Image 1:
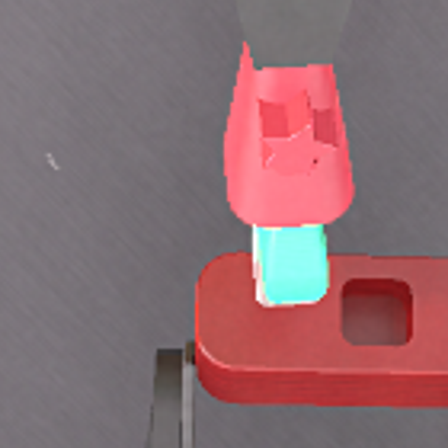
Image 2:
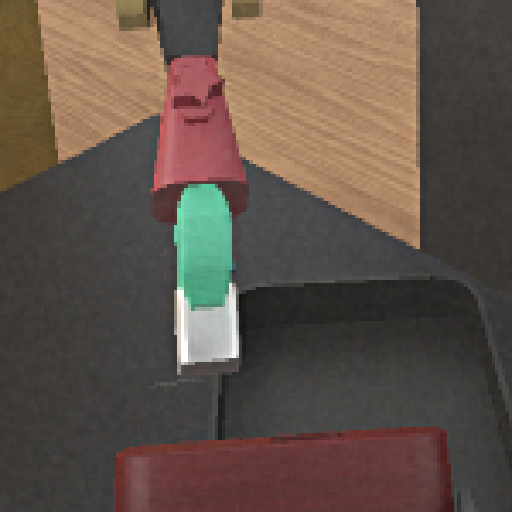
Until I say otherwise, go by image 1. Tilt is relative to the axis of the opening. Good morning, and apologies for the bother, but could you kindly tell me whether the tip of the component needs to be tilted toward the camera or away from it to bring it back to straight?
Away
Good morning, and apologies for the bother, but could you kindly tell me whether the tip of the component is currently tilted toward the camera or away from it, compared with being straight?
Toward
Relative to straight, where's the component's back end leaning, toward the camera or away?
It's leaning away from the camera.
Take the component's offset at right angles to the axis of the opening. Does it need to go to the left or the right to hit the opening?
right
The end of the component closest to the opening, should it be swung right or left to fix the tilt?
It should be swung left.
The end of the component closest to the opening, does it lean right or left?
It leans right.
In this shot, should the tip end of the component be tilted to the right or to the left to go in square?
It should be tilted to the left.
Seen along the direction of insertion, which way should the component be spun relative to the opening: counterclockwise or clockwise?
It should be spun clockwise.
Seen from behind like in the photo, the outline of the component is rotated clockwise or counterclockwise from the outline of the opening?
counterclockwise
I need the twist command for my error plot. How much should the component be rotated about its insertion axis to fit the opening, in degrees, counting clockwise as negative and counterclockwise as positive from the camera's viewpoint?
-5°
